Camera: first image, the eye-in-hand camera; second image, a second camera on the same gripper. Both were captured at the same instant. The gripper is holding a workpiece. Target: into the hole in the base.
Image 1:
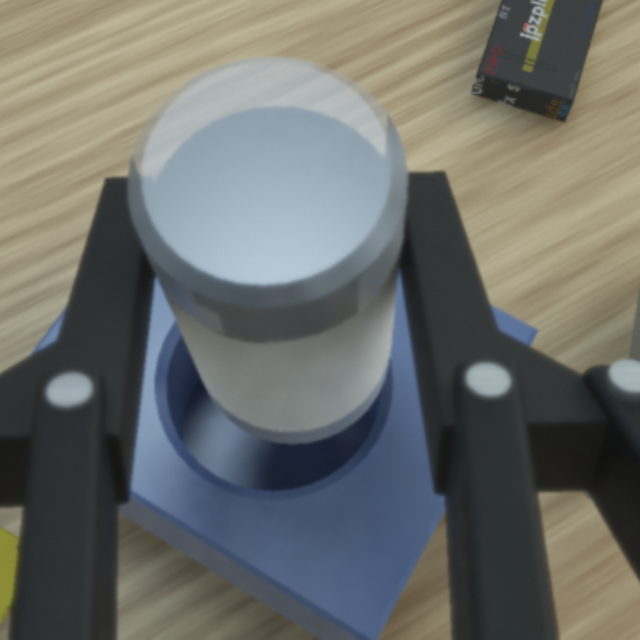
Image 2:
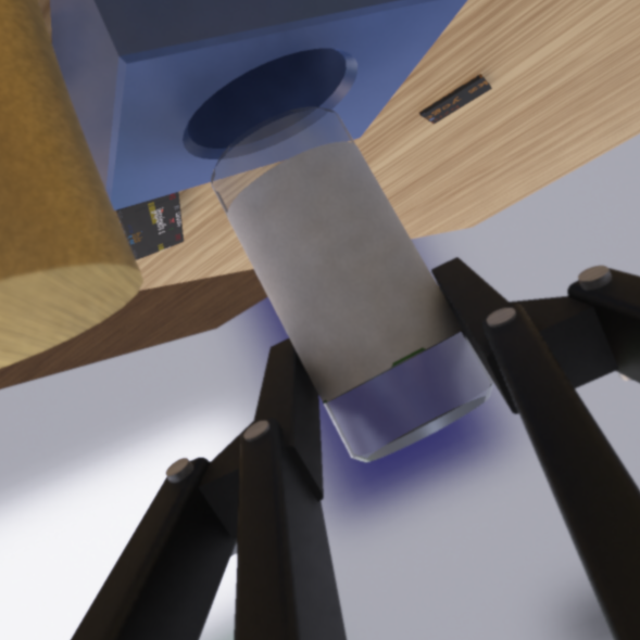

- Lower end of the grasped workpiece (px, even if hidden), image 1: [294, 352]
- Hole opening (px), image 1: [274, 379]
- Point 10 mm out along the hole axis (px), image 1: [273, 360]
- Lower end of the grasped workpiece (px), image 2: [272, 146]
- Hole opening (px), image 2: [271, 109]
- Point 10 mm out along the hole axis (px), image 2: [290, 147]
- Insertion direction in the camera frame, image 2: [-0.42, -0.89, 0.17]
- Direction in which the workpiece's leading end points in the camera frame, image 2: [-0.46, -0.87, 0.20]
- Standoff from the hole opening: 7.0 mm
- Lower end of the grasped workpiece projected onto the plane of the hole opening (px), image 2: [260, 120]
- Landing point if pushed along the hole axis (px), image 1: [294, 365]
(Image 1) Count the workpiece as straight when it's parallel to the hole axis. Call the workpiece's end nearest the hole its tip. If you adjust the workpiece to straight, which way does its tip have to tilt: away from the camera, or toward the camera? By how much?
Toward the camera, 2 degrees
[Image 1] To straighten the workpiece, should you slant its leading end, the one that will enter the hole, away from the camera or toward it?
toward
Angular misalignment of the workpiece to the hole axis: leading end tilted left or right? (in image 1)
Right
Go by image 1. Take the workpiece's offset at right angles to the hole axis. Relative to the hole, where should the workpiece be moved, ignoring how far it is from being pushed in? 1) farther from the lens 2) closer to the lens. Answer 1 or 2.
2
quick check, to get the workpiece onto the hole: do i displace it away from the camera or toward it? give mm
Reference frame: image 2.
toward the camera, 2.8 mm
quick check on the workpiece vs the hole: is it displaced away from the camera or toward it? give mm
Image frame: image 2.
away from the camera, 2.8 mm
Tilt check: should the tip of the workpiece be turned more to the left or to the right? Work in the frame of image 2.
right
